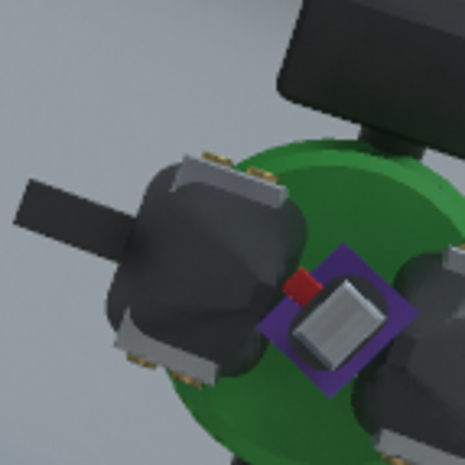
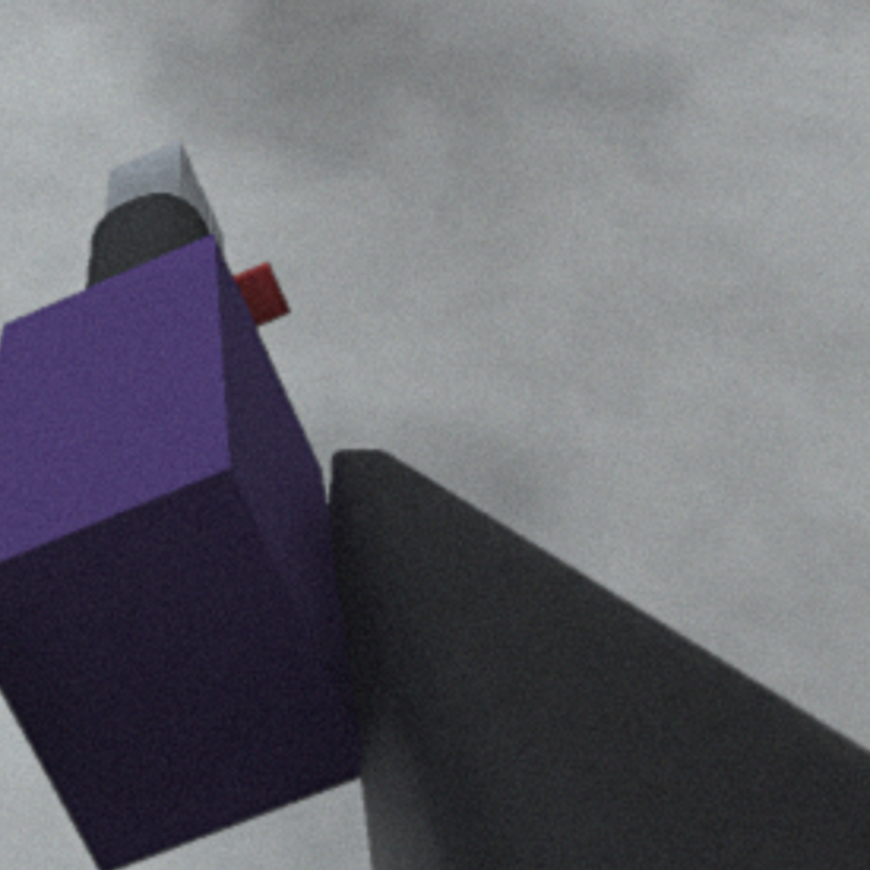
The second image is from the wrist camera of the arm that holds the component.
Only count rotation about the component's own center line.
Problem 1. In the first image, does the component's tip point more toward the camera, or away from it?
Toward

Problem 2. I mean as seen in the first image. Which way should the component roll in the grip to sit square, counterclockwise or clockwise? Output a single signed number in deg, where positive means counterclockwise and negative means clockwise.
24

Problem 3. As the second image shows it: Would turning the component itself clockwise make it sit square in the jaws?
Yes

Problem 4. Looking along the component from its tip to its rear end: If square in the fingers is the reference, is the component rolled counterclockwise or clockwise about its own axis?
Clockwise
